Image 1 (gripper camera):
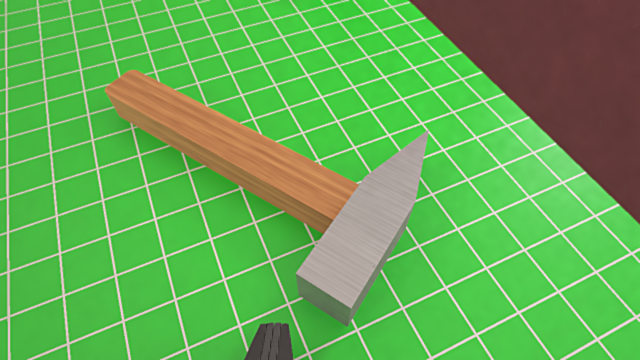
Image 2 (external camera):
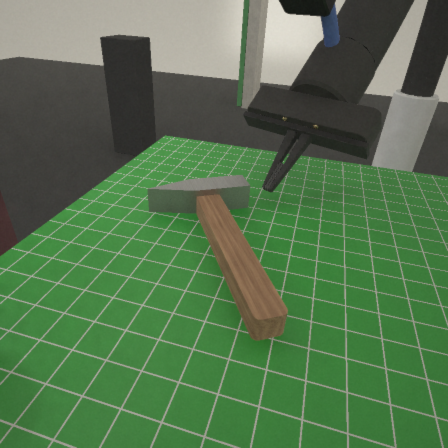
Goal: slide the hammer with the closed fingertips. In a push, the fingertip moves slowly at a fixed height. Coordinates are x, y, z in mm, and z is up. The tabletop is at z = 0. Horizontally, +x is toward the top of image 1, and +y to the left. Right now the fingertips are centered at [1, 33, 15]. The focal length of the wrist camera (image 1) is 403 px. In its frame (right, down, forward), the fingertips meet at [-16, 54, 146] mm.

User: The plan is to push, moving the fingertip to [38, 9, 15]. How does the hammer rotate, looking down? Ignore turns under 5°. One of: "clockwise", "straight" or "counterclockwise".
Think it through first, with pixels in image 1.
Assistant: The push goes from [274, 329] to [338, 236].
In image 1, it goes mostly up.
The center of mass is at [353, 219]. Projected to the push's height, it's at [354, 215].
The push's line passes through the center of mass.
Pushing up, through the center of mass, slides it with almost no turn.
Answer: straight

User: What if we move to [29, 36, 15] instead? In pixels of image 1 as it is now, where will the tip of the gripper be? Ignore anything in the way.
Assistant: [271, 257]
